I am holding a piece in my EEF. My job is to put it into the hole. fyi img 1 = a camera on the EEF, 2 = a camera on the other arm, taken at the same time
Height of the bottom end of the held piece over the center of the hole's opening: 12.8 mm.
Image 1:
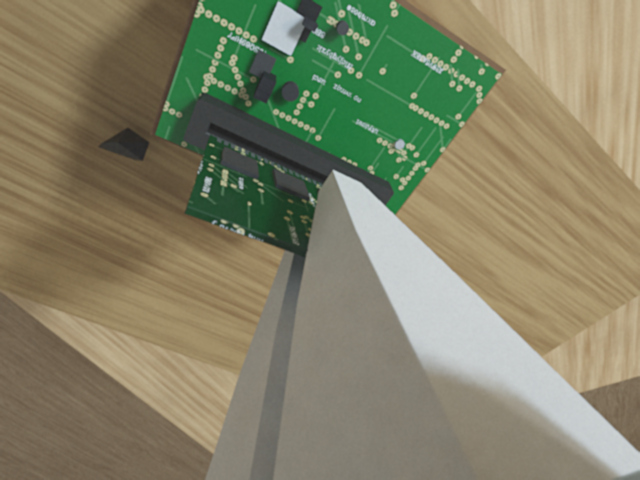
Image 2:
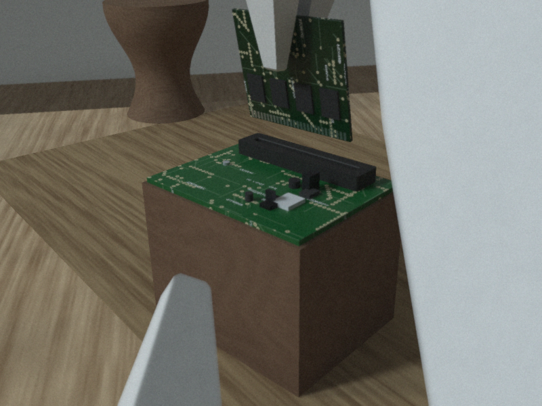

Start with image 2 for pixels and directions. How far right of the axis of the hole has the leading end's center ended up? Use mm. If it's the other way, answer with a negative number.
-2
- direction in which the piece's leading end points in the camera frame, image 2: [0.14, 0.83, 0.54]

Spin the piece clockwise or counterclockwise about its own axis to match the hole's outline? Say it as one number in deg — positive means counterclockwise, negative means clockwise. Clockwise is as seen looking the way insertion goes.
-0.3
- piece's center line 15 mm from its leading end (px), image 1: [309, 195]

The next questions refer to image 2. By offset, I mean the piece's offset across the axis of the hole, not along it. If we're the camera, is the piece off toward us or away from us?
toward us
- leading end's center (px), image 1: [302, 178]
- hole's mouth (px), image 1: [295, 167]
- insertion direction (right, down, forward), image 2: [0.01, 0.90, 0.43]

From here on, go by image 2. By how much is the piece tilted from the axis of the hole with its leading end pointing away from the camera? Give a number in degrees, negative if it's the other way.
7.8
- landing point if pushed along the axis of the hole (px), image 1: [301, 159]
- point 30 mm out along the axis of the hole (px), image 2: [303, 89]
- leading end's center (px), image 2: [298, 128]
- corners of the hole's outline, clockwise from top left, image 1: [210, 123], [373, 198], [368, 205], [206, 132]
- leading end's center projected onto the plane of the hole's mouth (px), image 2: [298, 154]

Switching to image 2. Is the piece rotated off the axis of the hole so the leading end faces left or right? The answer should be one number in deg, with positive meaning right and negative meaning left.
6.8

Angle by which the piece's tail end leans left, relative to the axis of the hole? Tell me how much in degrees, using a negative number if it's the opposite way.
6.8
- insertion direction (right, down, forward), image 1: [-0.08, -0.59, 0.81]
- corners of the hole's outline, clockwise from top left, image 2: [253, 139], [258, 137], [358, 167], [354, 169]
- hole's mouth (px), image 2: [303, 152]
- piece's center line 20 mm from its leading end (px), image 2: [293, 87]

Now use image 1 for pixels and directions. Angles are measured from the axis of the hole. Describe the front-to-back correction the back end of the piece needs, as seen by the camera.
Leaning away from the camera

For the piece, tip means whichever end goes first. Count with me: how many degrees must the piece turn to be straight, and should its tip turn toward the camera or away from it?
8.7 degrees, toward the camera.
